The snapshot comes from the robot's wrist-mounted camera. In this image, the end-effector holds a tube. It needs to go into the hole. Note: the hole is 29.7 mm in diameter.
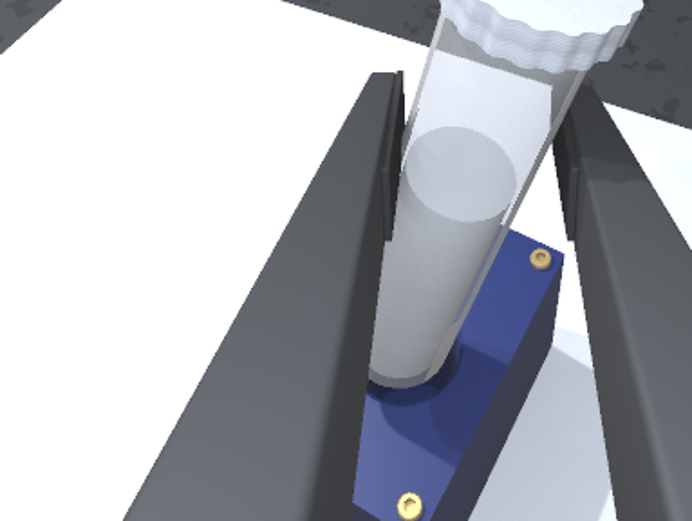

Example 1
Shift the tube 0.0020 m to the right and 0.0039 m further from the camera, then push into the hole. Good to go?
No. Swing the tube's tail end 14° to the left, pivoting on its tip. Then make that move, and push it straight in.
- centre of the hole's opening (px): (405, 346)
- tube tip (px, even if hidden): (396, 336)
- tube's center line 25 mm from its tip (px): (415, 287)
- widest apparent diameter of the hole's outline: 110 px
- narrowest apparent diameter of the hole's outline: 103 px
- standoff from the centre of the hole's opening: 0.0149 m
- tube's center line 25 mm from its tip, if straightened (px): (390, 287)
